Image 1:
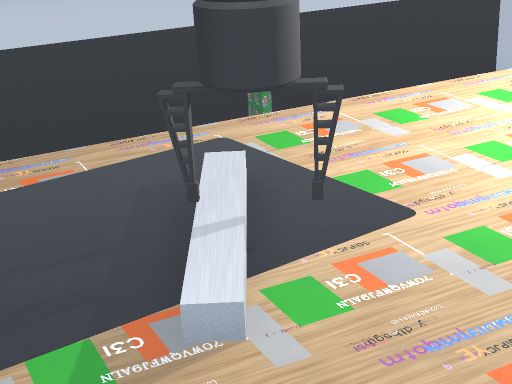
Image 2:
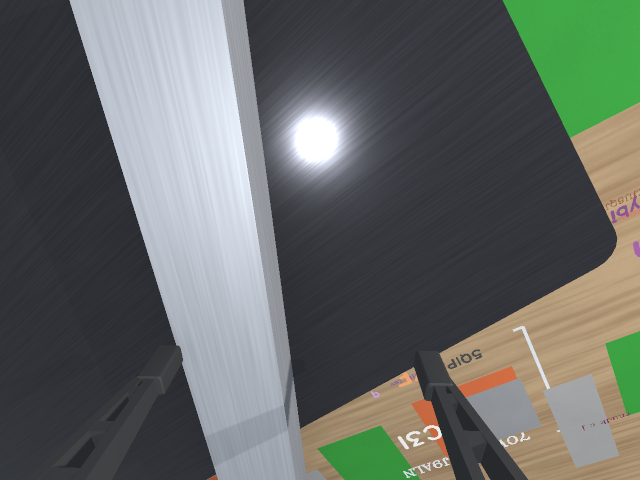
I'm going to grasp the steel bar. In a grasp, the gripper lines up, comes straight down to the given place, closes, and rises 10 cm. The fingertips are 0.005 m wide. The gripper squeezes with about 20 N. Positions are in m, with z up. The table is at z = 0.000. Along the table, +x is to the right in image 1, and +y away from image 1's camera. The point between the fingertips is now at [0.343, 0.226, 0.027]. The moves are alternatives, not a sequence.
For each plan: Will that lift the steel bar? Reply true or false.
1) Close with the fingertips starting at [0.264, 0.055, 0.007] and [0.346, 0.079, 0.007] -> false
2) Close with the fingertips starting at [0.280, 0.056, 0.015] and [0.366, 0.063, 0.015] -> false
